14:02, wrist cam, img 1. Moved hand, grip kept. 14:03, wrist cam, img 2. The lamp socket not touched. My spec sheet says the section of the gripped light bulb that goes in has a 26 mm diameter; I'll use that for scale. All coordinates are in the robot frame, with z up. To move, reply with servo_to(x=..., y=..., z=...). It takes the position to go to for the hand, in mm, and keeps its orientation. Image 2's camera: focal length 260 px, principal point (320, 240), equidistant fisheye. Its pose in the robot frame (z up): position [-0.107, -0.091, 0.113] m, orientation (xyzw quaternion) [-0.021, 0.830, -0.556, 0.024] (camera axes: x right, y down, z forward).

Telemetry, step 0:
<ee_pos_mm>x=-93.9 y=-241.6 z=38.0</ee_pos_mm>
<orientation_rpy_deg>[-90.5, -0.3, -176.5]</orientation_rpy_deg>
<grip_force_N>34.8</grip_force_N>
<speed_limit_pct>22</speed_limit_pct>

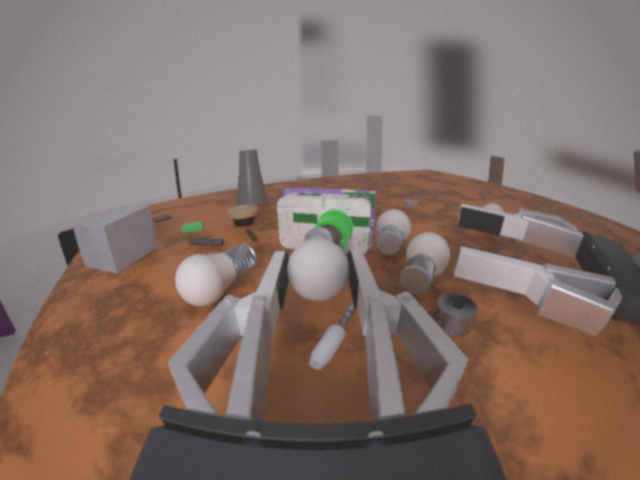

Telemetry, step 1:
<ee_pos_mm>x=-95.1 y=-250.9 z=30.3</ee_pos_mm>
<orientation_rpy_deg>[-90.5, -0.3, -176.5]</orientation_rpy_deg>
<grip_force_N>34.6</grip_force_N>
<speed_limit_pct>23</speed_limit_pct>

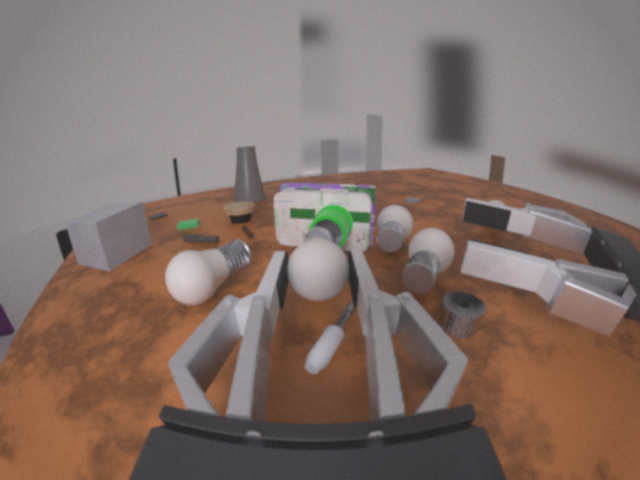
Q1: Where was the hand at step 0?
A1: x=-93.9 y=-241.6 z=38.0
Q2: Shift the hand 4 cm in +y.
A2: servo_to(x=-95.1, y=-210.9, z=30.3)
